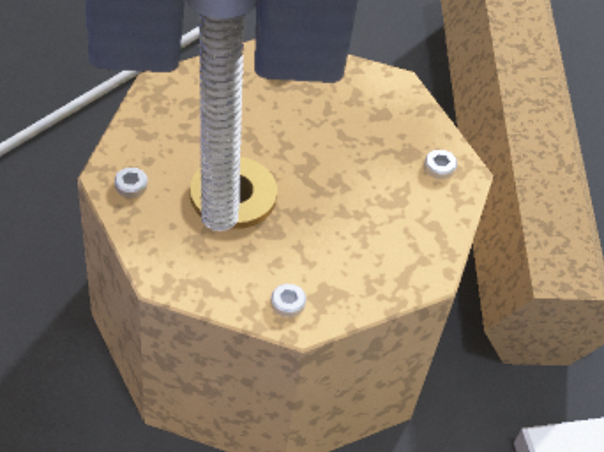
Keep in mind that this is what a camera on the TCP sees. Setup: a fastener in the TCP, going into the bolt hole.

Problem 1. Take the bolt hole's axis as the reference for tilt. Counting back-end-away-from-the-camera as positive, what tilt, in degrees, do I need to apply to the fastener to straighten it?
-2 degrees
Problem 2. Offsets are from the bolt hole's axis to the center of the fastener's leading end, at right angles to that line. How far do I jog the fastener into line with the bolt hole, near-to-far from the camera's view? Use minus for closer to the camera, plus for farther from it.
+12.3 mm
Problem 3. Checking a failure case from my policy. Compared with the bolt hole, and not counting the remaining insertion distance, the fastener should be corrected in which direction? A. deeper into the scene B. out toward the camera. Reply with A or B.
A
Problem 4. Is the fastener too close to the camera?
Yes.
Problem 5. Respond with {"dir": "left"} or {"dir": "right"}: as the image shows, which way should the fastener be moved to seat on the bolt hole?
{"dir": "right"}
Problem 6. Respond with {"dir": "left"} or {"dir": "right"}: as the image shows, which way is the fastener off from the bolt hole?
{"dir": "left"}
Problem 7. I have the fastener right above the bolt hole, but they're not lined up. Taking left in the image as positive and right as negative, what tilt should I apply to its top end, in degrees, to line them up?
-2°
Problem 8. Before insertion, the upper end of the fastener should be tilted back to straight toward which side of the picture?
Right
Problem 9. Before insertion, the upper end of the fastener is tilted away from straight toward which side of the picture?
Left
